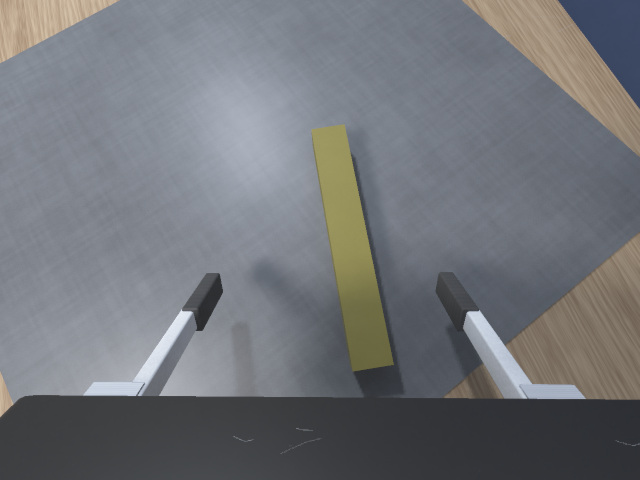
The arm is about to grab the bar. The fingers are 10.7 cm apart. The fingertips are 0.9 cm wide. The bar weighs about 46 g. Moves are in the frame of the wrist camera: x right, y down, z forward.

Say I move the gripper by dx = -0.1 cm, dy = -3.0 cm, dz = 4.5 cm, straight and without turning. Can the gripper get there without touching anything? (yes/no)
no

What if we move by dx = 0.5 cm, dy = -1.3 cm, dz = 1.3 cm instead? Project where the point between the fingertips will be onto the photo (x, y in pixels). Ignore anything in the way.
[336, 255]
